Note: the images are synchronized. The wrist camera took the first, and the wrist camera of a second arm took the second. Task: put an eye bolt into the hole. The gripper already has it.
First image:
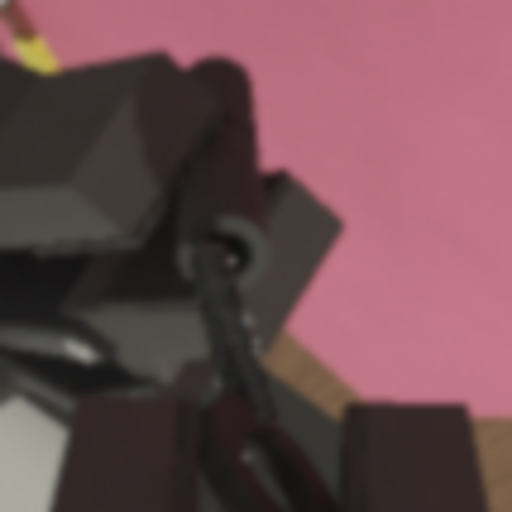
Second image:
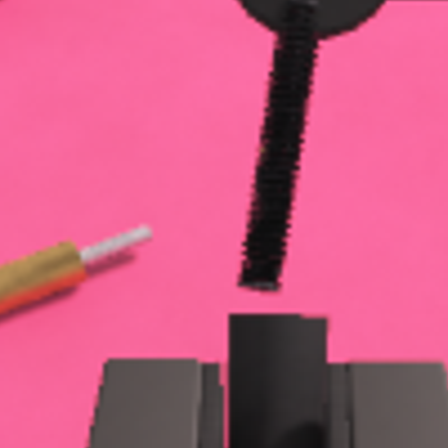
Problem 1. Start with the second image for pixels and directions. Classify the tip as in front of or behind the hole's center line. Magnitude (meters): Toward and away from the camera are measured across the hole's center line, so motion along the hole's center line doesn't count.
in front, 0.0005 m
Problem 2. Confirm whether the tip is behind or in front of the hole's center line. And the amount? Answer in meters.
in front, 0.0005 m
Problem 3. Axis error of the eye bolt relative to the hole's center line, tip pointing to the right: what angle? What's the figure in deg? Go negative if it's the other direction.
-7.6
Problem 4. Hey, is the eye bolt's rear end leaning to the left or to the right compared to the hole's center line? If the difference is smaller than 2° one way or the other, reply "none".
right
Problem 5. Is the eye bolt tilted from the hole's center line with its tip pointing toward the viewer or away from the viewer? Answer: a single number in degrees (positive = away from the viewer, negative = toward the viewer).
-3.6
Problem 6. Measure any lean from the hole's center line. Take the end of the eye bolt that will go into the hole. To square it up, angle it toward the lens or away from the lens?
Away from the lens
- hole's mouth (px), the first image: x=224, y=255
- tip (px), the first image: x=208, y=259
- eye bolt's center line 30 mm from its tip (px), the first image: x=256, y=437
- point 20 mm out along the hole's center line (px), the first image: x=230, y=359
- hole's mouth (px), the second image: x=278, y=315
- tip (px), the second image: x=258, y=289
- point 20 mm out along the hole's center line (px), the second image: x=282, y=123
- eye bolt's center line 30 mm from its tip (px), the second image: x=302, y=9
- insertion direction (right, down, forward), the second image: [-0.02, 1.00, 0.00]
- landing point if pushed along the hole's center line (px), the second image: x=257, y=314
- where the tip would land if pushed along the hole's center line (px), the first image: x=208, y=247
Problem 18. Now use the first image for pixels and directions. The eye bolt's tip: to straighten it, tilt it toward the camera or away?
Away, by 3.3°.
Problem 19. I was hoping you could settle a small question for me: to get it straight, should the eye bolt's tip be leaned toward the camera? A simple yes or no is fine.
No
